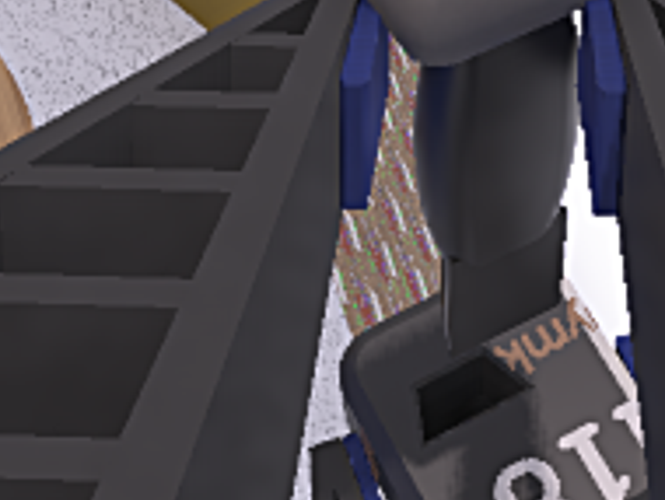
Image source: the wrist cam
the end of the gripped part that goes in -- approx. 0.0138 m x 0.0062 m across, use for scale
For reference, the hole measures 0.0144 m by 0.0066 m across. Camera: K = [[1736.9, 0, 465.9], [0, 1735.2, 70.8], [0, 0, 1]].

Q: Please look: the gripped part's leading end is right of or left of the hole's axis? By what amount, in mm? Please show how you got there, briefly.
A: Tip at (491, 311), hole at (462, 391)
Gap along the axis ≈ 27.4 mm
Pushed straight in, it lands at (488, 394)
Its miss has a component of 25.3 px right
Scale that way ≈ 8.08 px/mm
Offset = 25.3 / 8.08 = 3.1 mm
Final answer: Right, 3.1 mm
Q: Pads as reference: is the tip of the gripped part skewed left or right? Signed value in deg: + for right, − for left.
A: 0
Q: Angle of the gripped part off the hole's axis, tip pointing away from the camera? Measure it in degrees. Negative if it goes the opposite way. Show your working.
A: Tip at (491, 311)
50 mm back along its center line: (501, 14)
If it were straight, that would be at (501, 93)
The difference has a component of 82.4 px away from the camera
At about 10.02 px/mm, that's 82.4 / 10.02 = 8.2 mm
Its tail end leans asin(8.2 / 50) = 9° that way, so its tip points toward the camera
Final answer: -9
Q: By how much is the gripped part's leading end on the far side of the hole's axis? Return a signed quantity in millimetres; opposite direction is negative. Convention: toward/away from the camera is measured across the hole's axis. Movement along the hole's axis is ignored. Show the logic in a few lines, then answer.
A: Tip at (491, 311), hole at (462, 391)
Gap along the axis ≈ 27.4 mm
Pushed straight in, it lands at (488, 394)
Its miss has a component of 1.7 px toward the camera
Scale that way ≈ 7.76 px/mm
Offset = 1.7 / 7.76 = 0.2 mm
Final answer: -0.2
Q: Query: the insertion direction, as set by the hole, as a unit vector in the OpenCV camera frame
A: [0.00, 0.49, 0.87]
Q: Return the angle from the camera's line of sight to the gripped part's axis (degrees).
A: 31 degrees
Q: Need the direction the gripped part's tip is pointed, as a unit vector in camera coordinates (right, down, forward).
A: [0.00, 0.63, 0.78]
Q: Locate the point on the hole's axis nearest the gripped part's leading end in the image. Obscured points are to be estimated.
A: (463, 309)
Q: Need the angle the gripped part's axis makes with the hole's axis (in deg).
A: 9 degrees
